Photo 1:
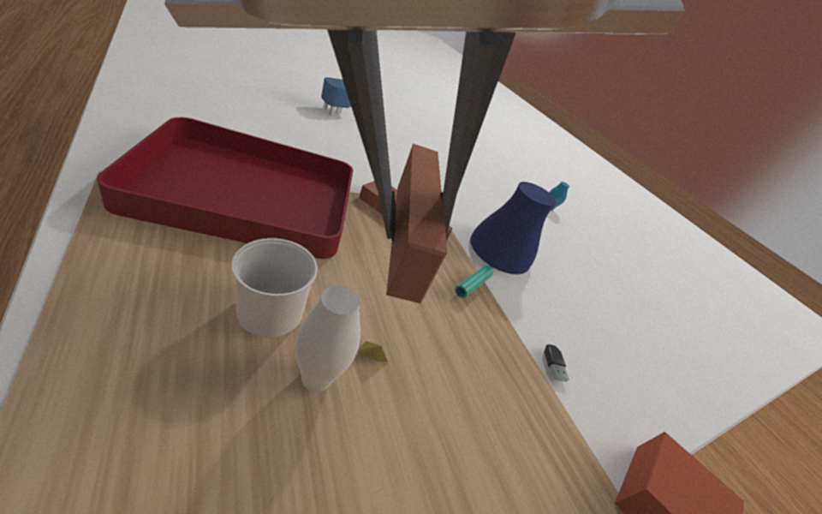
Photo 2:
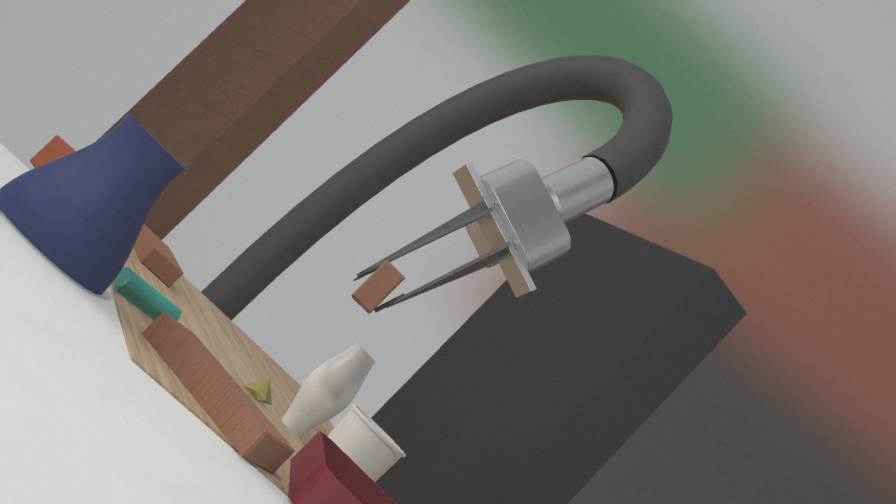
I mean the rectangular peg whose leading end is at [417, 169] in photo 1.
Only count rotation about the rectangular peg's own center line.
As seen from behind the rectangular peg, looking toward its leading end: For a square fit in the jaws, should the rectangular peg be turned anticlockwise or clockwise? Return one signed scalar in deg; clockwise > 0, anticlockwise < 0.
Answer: -18

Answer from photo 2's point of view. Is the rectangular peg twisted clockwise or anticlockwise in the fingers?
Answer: anticlockwise

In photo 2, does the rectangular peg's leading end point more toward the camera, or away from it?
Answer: toward

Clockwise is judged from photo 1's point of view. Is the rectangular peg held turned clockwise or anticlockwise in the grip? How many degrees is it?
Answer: 18 degrees clockwise
